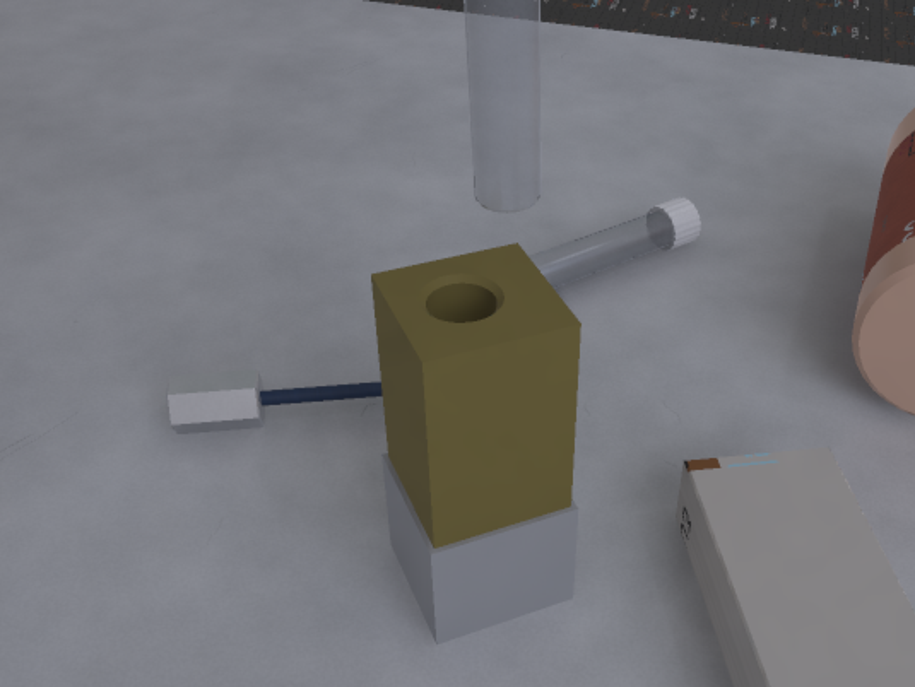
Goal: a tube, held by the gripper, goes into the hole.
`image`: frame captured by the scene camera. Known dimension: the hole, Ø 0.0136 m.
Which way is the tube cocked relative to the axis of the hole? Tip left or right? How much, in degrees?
right, 1.4°
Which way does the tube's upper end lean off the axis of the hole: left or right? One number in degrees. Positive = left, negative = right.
1.4
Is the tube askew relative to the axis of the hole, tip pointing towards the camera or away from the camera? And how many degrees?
away, 0.7°
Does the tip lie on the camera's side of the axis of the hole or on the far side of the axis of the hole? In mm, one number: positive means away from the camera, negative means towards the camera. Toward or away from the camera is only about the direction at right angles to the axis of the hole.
5
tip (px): x=507, y=197
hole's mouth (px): x=461, y=297
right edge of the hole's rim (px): x=497, y=297
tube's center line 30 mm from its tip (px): x=503, y=36
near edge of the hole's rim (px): x=461, y=318
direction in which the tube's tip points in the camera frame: [-0.01, 0.75, 0.66]
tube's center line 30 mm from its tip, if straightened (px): x=507, y=35
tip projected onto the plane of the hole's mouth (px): x=507, y=283
